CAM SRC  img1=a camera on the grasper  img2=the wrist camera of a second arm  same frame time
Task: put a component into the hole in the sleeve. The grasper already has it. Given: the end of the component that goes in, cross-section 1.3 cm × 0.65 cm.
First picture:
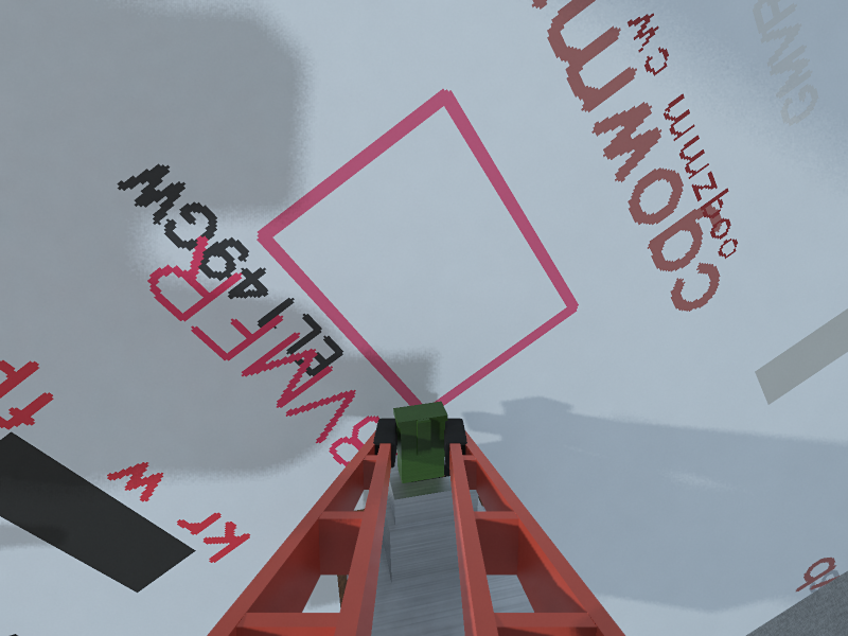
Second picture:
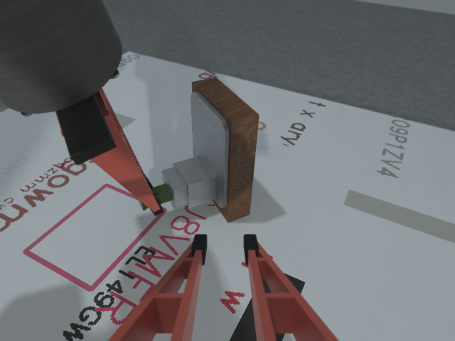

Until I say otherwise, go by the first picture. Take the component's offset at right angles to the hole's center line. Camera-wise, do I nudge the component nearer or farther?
farther
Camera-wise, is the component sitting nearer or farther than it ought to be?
nearer
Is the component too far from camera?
No
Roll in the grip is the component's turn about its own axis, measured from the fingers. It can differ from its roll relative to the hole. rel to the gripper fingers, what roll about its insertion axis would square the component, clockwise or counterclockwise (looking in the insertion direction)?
clockwise
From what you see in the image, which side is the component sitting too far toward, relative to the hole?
The left
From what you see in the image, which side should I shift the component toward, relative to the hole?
The right
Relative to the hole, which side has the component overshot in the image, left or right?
Left
